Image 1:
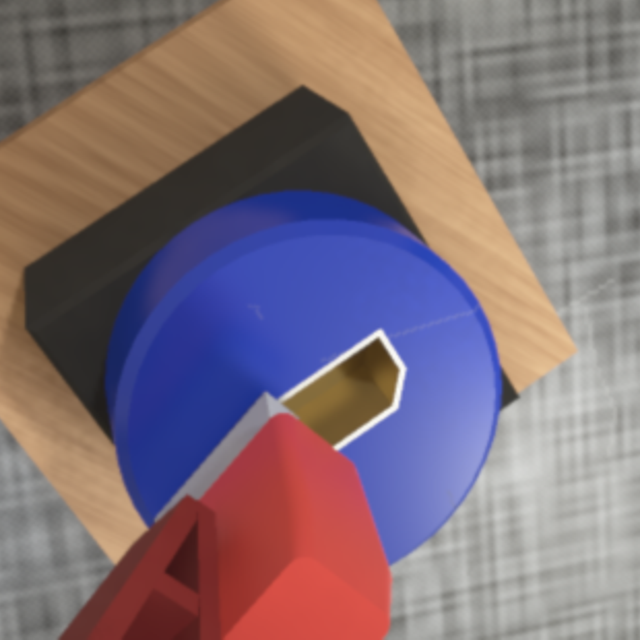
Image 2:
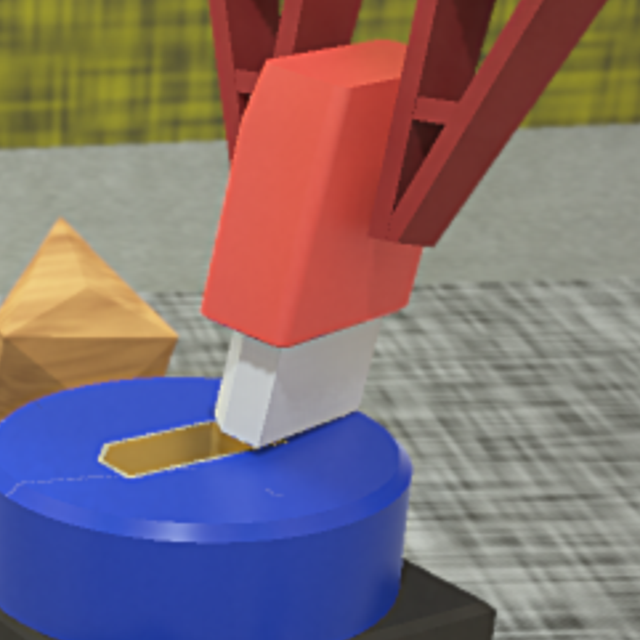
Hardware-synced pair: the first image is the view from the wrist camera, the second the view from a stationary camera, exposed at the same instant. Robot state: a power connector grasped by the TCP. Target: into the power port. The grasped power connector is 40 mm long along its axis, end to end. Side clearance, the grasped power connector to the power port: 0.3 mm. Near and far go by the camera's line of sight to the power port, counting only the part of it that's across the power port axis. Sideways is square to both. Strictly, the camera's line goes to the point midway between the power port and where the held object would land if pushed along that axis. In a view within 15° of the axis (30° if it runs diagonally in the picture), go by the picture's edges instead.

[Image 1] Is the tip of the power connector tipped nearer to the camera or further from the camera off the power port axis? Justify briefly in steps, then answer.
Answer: If it were straight, the power connector would be seen about 30° from end-on
It's seen about 25° from end-on
Its tail end leans 30 - 25 = 5° nearer to the camera, so its tip points further from the camera
Answer: Further
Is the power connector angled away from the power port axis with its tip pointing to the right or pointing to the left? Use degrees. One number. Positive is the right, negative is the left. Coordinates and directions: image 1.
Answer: 6
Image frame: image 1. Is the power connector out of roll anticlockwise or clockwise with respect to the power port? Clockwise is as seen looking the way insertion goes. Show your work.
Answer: Across its tip, its midline runs from [182, 537] to [292, 412]
Matched to the power port, that would run from [165, 520] to [308, 429]
So it's rolled about 17° anticlockwise
Answer: Anticlockwise
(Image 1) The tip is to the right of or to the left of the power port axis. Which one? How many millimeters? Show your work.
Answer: Tip at [237, 475], power port at [326, 412]
Gap along the axis ≈ 1.2 mm
Pushed straight in, it lands at [235, 470]
Its miss has a component of 107.3 px to the left
Scale that way ≈ 8.51 px/mm
Offset = 107.3 / 8.51 = 12.6 mm
Answer: Left, 12.6 mm
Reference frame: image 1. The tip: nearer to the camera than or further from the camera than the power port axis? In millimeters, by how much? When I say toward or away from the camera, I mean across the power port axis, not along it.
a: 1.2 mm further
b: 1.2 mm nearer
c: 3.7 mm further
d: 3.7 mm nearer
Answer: a
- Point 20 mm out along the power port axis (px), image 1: [376, 495]
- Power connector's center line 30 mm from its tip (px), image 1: [250, 620]
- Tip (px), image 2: [279, 416]
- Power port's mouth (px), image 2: [184, 446]
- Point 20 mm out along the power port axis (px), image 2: [194, 271]
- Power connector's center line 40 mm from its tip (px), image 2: [366, 63]
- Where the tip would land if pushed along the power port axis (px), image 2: [278, 426]
